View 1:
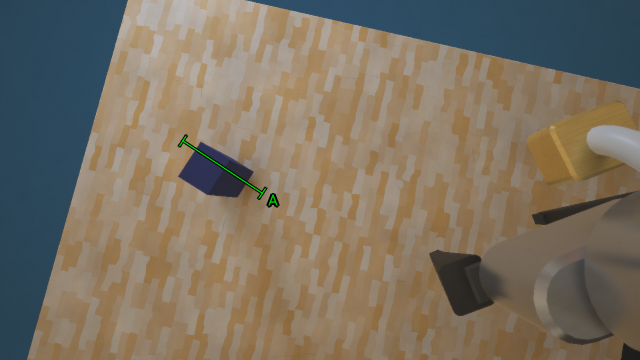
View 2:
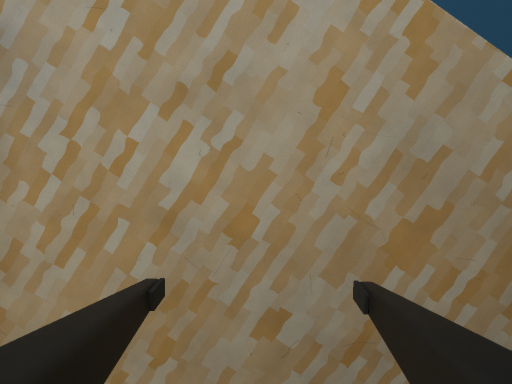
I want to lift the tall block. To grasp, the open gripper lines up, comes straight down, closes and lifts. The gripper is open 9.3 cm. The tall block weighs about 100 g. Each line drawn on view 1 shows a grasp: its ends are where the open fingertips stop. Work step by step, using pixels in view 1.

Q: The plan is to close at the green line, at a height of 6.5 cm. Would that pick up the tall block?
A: Open fingertips: (182, 140) and (262, 193)
Way in: clear.
The fingers overlap it by 4.5 cm from their tips.
Width at the pads: 2.9 cm
Once gripped, the pads press on it head-on.
Weight: about 100 g
Center of mass: (221, 173), 0.7 cm horizontally from the middle of where it's gripped
The pads can hold that.
Answer: Yes
